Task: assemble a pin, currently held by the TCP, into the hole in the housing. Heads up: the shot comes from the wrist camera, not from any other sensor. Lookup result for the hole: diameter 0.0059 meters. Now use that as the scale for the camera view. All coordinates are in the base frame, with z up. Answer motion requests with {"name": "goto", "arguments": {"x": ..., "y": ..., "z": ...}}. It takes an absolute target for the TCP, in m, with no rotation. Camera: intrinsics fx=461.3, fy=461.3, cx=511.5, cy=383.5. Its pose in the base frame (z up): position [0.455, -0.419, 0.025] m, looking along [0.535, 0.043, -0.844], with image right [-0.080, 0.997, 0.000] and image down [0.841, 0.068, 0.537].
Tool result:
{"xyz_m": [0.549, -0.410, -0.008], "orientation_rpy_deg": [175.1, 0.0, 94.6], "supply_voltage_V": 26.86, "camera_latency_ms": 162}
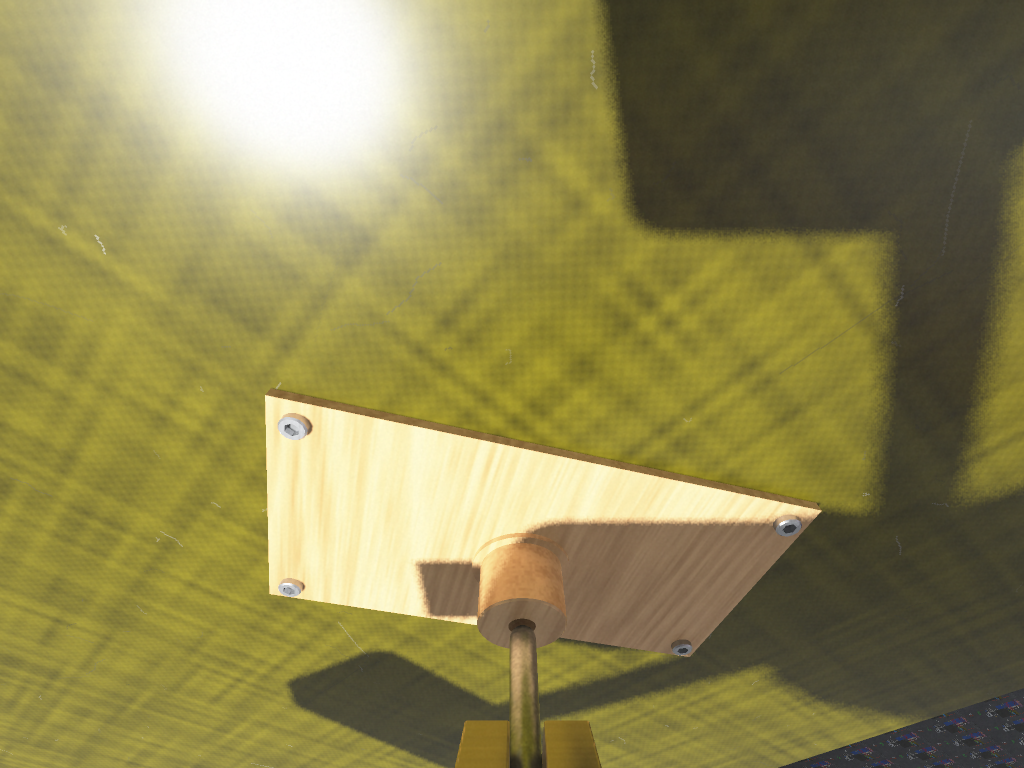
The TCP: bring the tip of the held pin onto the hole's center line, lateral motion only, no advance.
{"name": "goto", "arguments": {"x": 0.549, "y": -0.410, "z": -0.008}}
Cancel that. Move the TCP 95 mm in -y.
{"name": "goto", "arguments": {"x": 0.549, "y": -0.505, "z": -0.008}}
